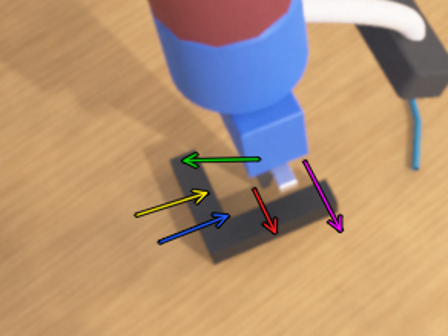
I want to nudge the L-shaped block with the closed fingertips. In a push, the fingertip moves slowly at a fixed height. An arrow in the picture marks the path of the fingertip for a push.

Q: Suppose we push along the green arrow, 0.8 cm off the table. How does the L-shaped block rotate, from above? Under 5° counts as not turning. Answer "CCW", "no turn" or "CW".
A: CCW
